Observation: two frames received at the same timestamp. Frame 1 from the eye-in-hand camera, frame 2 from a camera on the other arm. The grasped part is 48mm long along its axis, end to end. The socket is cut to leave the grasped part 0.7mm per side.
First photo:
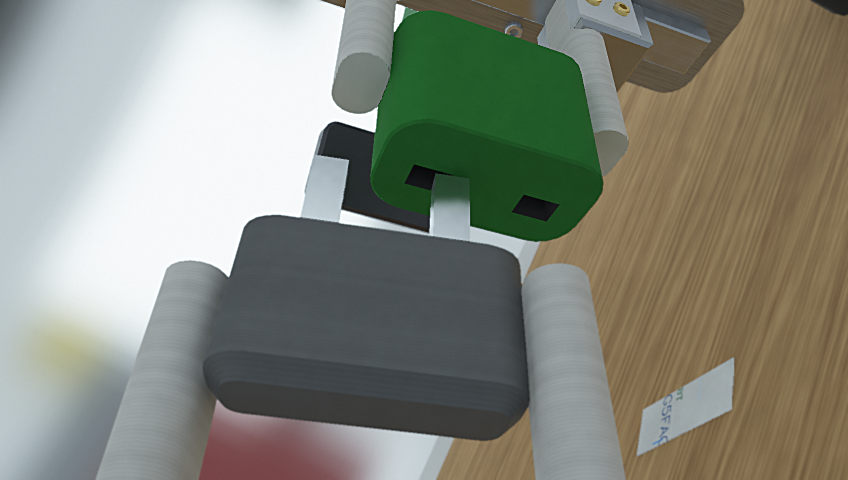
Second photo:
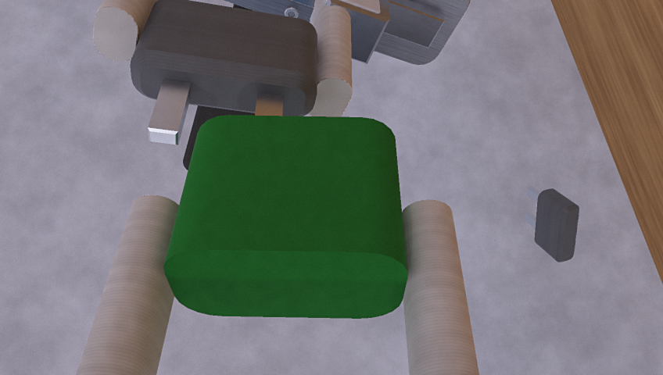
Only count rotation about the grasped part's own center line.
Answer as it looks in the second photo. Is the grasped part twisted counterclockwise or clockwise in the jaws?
counterclockwise
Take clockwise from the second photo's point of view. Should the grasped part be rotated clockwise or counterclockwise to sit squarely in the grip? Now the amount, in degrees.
clockwise, 10°
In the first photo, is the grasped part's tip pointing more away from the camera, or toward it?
away
